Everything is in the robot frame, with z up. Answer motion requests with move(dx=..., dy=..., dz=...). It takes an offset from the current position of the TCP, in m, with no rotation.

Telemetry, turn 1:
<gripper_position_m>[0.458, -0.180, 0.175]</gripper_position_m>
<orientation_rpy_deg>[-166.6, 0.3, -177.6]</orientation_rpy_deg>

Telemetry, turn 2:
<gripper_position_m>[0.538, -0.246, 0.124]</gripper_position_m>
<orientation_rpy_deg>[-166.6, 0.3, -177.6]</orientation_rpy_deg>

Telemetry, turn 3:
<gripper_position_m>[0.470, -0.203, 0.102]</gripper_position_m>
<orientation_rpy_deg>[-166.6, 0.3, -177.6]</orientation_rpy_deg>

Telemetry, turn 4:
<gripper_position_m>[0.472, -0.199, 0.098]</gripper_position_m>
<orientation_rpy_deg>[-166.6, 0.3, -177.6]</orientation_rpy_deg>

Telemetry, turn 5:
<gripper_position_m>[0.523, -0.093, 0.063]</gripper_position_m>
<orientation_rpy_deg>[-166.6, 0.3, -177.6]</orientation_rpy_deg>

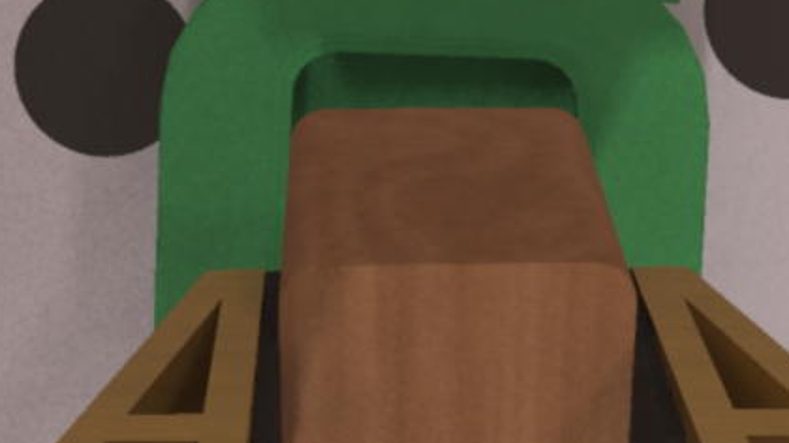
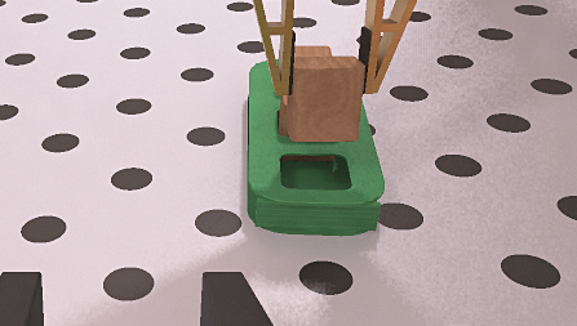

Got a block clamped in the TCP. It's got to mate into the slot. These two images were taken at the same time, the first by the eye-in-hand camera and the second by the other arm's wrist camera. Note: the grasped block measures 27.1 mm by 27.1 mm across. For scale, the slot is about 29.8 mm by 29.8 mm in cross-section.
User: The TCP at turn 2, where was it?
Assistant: [0.538, -0.246, 0.124]

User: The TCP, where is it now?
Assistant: [0.523, -0.093, 0.063]

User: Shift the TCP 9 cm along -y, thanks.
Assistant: move(dx=0.000, dy=-0.090, dz=0.000)
